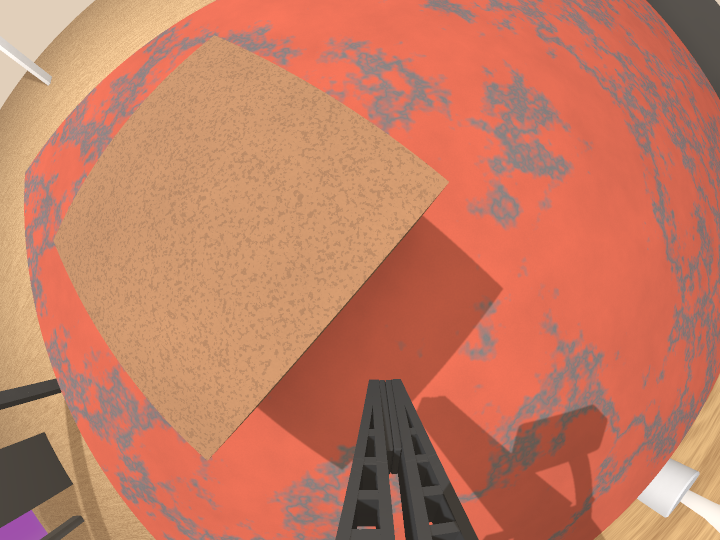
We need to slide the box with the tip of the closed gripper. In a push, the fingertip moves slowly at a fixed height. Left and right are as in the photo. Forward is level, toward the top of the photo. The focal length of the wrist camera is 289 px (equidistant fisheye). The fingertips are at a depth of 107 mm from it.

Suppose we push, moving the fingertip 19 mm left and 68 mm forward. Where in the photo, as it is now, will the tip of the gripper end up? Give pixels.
(335, 221)

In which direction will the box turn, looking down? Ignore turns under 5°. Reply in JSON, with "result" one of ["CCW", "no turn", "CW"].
{"result": "CCW"}

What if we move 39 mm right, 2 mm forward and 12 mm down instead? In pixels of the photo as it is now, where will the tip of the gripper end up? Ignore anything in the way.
(467, 375)

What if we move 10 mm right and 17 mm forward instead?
(409, 351)

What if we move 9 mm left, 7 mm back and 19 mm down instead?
(360, 393)

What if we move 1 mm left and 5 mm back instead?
(381, 403)
